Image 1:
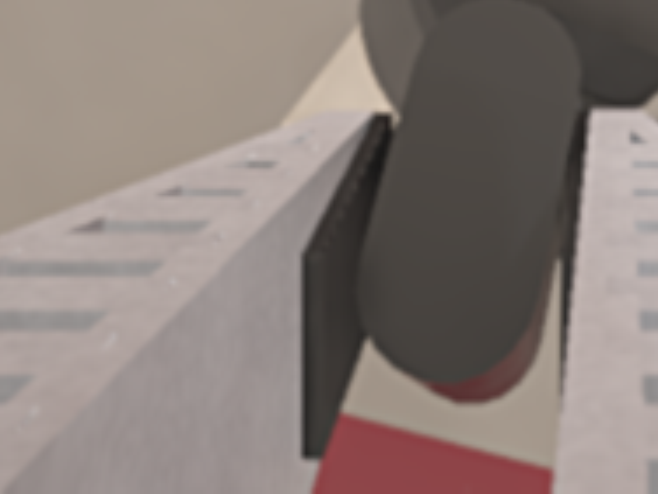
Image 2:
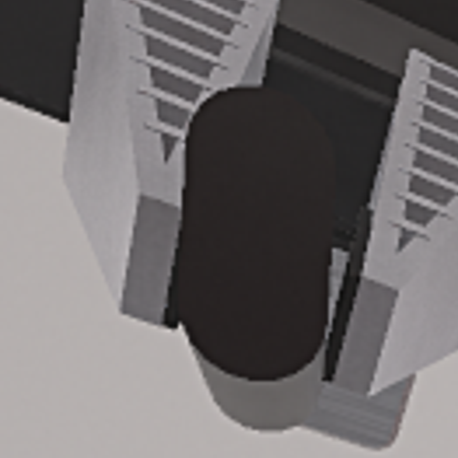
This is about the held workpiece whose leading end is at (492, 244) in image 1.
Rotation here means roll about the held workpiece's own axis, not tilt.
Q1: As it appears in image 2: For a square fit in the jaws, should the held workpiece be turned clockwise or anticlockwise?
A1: clockwise

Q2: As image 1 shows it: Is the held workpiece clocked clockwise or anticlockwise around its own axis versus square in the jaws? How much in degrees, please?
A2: clockwise, 11 degrees

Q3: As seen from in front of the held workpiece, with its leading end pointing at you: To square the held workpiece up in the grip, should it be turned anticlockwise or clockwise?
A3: clockwise

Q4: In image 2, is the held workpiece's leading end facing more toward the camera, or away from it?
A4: toward

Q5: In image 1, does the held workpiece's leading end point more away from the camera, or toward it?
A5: away
